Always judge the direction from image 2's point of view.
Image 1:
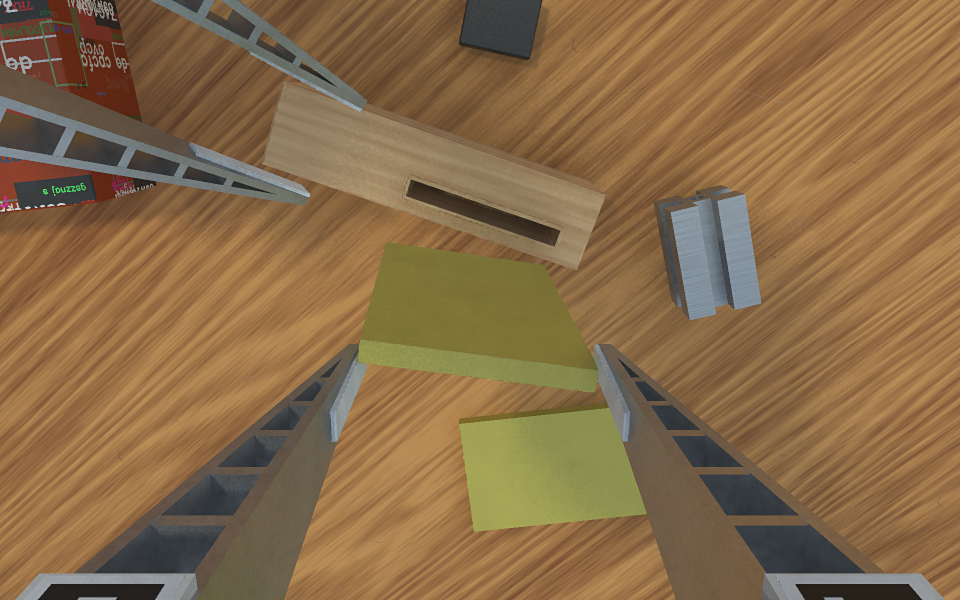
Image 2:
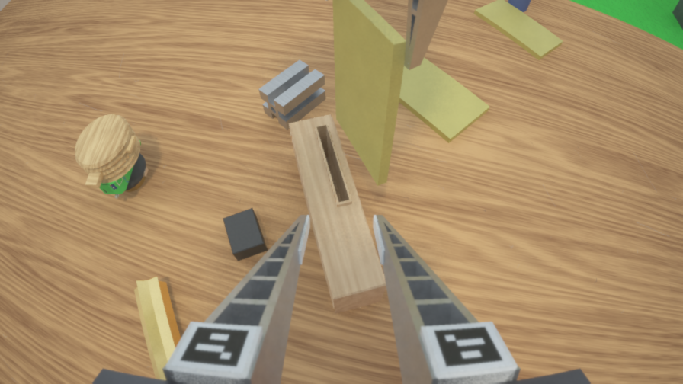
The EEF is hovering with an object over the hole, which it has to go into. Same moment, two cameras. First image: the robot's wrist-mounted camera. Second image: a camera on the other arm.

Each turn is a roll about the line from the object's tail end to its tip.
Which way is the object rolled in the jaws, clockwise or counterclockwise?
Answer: Clockwise
